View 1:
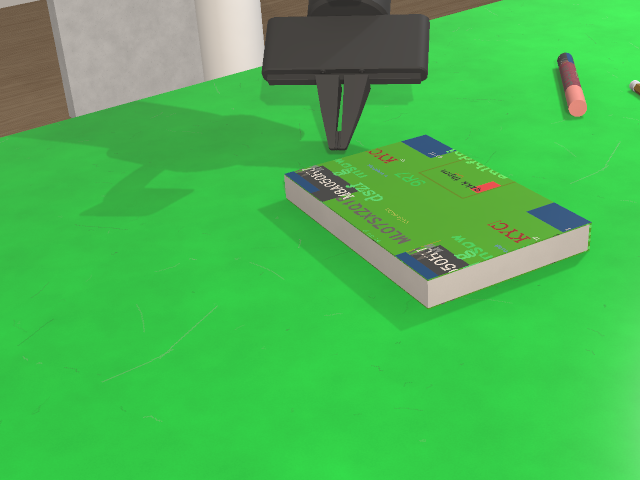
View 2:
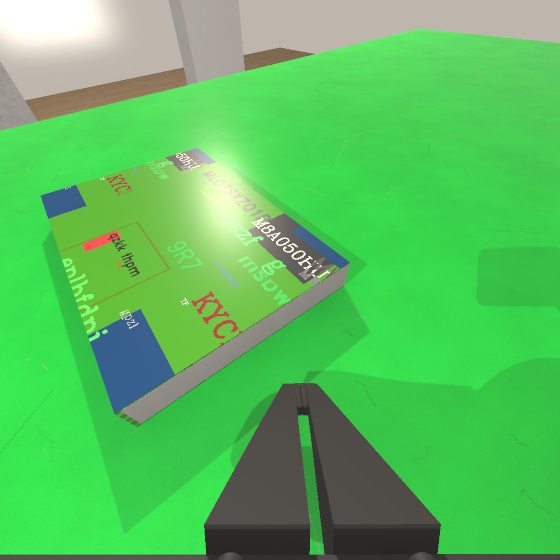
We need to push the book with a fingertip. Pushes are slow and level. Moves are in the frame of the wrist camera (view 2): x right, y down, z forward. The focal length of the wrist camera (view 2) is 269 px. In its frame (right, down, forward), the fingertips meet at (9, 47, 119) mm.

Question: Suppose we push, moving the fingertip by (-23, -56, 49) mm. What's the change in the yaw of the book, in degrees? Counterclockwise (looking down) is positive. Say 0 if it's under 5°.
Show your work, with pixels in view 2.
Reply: The push goes from (299, 386) to (257, 265).
In view 2, it goes mostly up.
The center of mass is at (178, 236).
The push's line passes right of the center of mass.
Pushing up, right of the center of mass, turns it counterclockwise.
Answer: 10

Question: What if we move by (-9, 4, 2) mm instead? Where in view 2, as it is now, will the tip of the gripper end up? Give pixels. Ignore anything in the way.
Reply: (278, 394)
